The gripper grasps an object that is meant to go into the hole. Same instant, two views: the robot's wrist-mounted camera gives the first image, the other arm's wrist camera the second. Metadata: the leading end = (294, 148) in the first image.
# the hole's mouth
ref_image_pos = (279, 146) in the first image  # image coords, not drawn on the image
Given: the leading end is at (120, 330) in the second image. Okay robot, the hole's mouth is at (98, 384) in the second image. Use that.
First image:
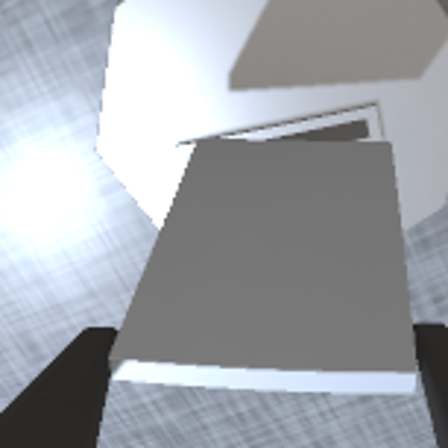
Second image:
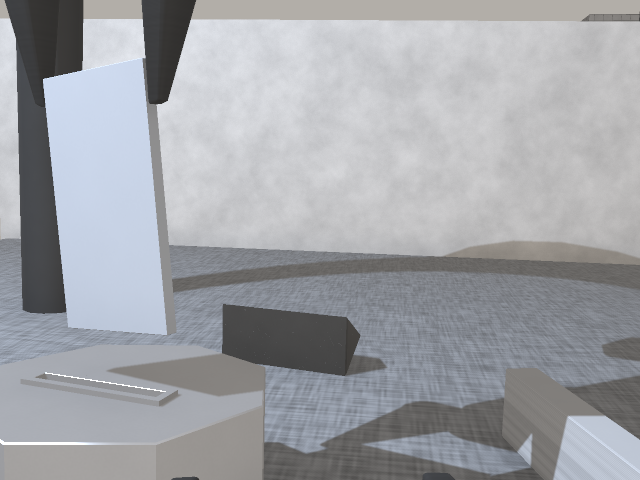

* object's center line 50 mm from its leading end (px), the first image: (280, 241)
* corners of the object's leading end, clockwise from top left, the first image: (197, 137), (391, 141), (390, 158), (198, 153)
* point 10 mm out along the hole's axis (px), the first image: (280, 160)
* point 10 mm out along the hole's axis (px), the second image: (97, 358)
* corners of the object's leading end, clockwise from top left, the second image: (68, 328), (78, 325), (176, 332), (167, 335)
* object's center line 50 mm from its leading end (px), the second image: (107, 198)
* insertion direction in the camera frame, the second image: [-0.03, 0.99, 0.11]
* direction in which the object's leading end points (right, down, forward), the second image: [0.07, 0.99, 0.08]
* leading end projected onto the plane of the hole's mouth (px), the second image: (120, 380)
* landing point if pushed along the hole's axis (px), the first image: (291, 122)

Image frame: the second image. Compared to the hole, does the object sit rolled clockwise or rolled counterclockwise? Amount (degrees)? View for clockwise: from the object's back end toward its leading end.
clockwise, 11.5°

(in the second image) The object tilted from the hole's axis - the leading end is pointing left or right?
right

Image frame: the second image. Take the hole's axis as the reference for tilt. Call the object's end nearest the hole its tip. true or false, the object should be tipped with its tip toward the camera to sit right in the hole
false

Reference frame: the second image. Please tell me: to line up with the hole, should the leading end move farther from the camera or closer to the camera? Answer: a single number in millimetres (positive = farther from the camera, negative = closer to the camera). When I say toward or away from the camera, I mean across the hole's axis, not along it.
-2.4

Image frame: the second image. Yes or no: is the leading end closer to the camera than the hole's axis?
no

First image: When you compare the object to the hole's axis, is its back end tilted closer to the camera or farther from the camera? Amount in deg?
farther, 0.9°
